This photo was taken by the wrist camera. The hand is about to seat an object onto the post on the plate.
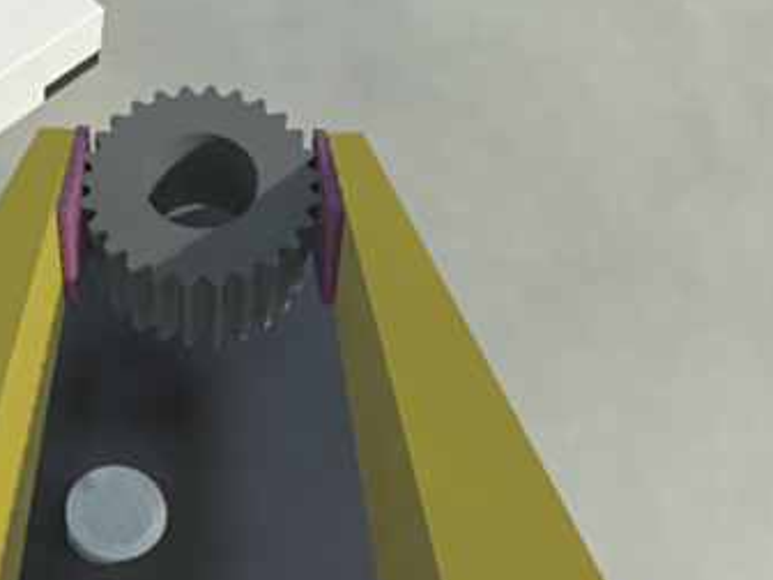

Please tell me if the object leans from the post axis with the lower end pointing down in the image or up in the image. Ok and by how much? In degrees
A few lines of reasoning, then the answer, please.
Lower end at (199, 248)
10 mm back along its center line: (200, 208)
If it were straight, that would be at (211, 219)
The difference has a component of 10.2 px up in the image
At about 7.52 px/mm, that's 10.2 / 7.52 = 1.4 mm
Its top leans asin(1.4 / 10) = 8° that way, so its lower end points down in the image
Answer: down, 8°
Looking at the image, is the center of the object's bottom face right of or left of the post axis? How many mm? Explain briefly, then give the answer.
Lower end at (199, 248), post at (117, 511)
Gap along the axis ≈ 5.3 mm
Pushed straight on, it lands at (194, 261)
Its miss has a component of 69.8 px right
Scale that way ≈ 7.9 px/mm
Offset = 69.8 / 7.9 = 8.8 mm
Answer: right, 8.8 mm
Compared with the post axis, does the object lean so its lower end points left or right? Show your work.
Lower end at (199, 248)
10 mm back along its center line: (200, 208)
If it were straight, that would be at (211, 219)
The difference has a component of 11.0 px left
At about 8.26 px/mm, that's 11.0 / 8.26 = 1.3 mm
Its top leans asin(1.3 / 10) = 7° that way, so its lower end points right
Answer: right
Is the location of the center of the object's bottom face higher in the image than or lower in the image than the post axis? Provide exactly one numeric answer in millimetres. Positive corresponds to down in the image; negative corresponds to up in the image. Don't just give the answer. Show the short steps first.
Lower end at (199, 248), post at (117, 511)
Gap along the axis ≈ 5.3 mm
Pushed straight on, it lands at (194, 261)
Its miss has a component of 255.4 px up in the image
Scale that way ≈ 7.43 px/mm
Offset = 255.4 / 7.43 = 34.4 mm
Answer: -34.4
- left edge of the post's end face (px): (81, 509)
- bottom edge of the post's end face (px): (116, 544)
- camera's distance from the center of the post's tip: 11.5 cm
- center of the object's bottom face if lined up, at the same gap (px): (119, 508)
